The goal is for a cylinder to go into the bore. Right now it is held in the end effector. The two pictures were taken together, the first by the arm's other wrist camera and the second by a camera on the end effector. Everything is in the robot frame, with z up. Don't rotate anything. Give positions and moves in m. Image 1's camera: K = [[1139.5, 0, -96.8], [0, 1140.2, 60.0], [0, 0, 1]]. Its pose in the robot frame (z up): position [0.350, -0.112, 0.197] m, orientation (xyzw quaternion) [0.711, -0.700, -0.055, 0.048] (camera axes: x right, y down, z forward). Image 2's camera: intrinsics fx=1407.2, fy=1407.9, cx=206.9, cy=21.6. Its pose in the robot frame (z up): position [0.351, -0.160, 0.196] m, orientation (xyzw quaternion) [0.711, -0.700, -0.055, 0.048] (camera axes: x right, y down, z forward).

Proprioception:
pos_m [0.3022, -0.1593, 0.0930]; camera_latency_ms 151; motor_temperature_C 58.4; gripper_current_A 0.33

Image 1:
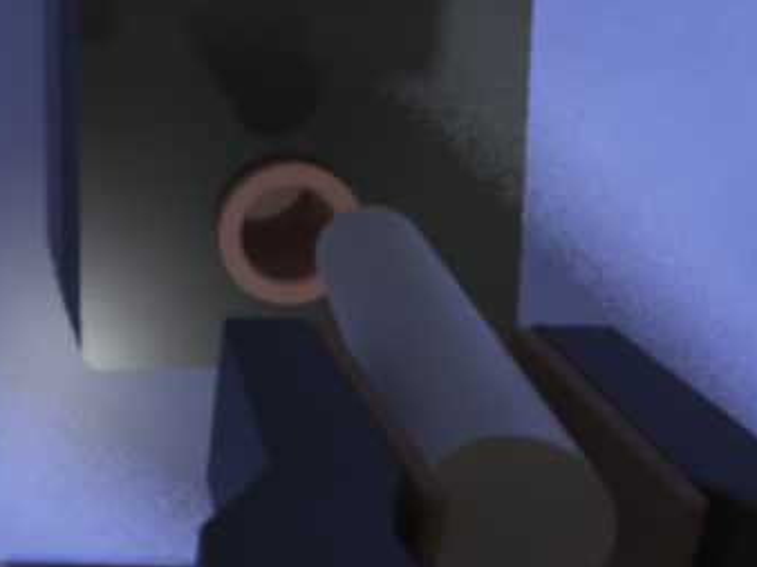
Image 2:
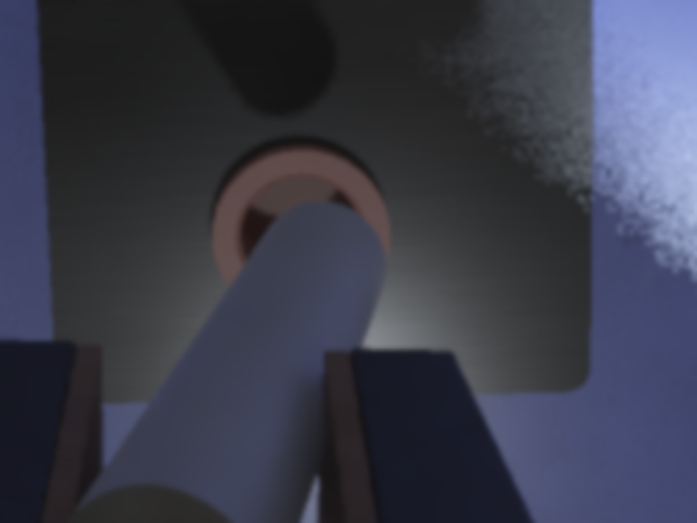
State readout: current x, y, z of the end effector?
[0.3022, -0.1593, 0.0930]

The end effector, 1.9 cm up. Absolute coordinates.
[0.3022, -0.1593, 0.1120]

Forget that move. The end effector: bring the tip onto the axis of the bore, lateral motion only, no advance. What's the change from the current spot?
[-0.0059, 0.0006, 0.0000]

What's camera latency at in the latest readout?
151 ms
